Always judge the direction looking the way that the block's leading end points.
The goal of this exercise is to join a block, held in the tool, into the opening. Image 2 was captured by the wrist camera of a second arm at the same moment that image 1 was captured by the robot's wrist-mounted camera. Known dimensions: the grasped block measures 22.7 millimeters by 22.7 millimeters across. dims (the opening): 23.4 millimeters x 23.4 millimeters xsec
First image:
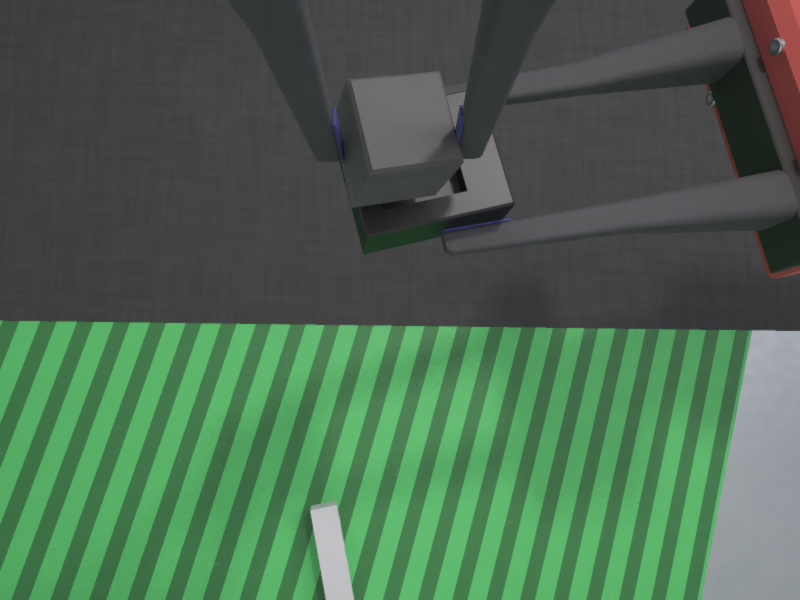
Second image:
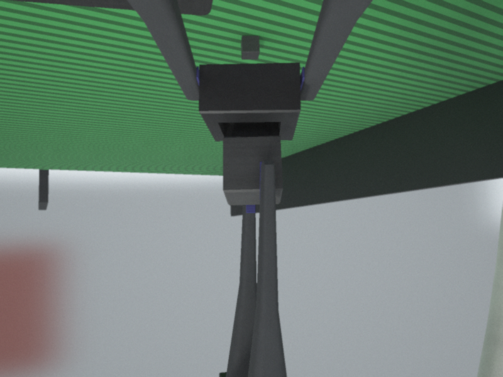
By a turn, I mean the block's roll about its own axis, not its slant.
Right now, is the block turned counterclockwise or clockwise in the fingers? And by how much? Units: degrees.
Counterclockwise, 13 degrees
